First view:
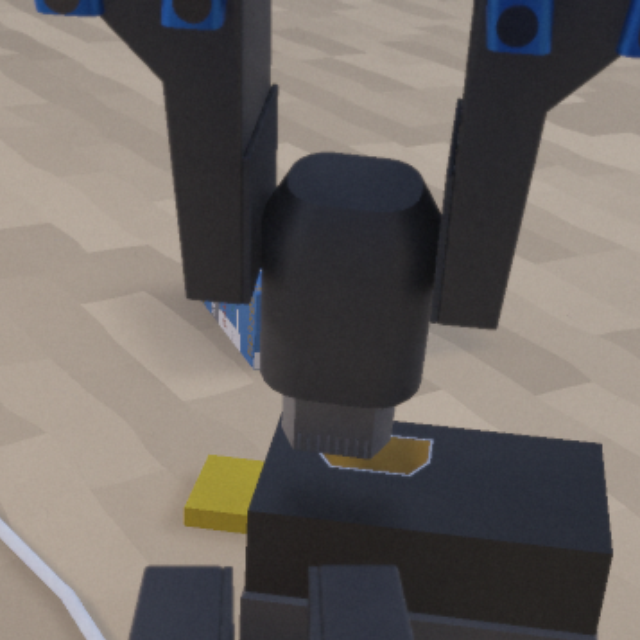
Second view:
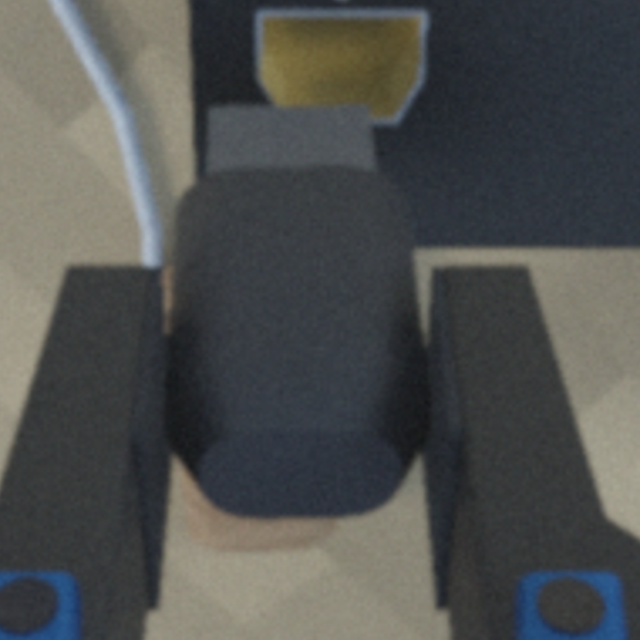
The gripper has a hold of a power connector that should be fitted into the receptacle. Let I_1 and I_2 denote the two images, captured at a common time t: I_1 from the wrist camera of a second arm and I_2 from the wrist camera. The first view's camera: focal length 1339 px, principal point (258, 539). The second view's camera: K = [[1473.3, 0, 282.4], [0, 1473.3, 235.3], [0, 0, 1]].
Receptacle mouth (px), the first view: (373, 452)
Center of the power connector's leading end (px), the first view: (336, 429)
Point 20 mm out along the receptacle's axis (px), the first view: (384, 336)
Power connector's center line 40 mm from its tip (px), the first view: (353, 209)
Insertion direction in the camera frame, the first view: [-0.04, 0.85, 0.53]
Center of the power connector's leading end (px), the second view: (289, 146)
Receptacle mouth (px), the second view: (340, 68)
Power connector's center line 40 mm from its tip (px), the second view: (298, 437)
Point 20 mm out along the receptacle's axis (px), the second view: (346, 138)
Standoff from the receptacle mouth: 6.7 mm
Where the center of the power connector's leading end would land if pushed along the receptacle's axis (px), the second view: (289, 123)
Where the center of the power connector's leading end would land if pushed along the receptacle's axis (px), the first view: (333, 467)
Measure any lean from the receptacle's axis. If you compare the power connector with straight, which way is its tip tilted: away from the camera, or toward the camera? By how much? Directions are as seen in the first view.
Away from the camera, 17 degrees
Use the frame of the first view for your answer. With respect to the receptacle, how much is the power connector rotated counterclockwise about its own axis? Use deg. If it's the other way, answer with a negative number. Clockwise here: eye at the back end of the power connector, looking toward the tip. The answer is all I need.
0
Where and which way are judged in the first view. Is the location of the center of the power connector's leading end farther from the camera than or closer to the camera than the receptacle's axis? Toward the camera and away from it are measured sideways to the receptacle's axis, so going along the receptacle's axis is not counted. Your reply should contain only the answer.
Closer
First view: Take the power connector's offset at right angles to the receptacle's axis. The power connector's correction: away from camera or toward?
Away from the camera.
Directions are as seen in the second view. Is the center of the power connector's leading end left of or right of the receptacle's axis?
Left
